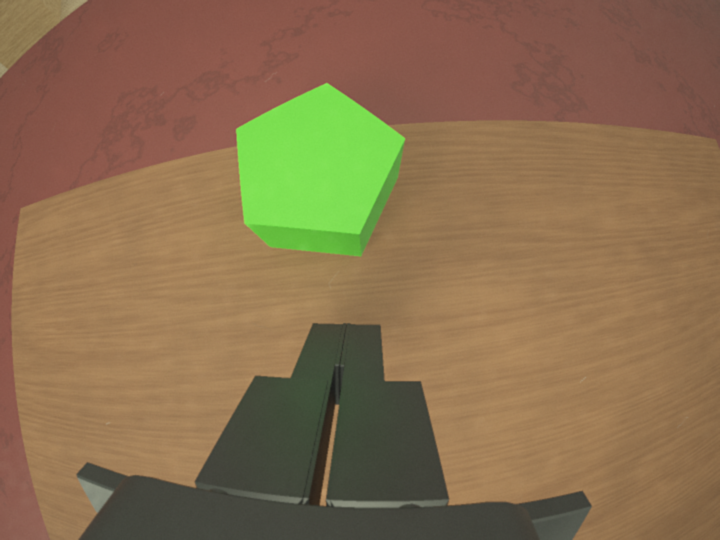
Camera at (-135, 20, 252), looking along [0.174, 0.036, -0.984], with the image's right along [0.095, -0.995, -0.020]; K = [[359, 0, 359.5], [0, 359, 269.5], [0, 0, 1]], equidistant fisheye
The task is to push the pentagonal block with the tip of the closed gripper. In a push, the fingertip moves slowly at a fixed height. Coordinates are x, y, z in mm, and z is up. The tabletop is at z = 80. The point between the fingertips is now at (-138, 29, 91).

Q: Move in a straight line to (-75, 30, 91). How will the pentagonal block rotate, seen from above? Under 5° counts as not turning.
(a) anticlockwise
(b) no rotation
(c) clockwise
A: a

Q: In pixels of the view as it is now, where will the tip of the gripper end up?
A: (357, 205)

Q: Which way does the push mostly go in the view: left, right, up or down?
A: up

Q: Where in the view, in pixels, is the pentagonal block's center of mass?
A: (318, 175)
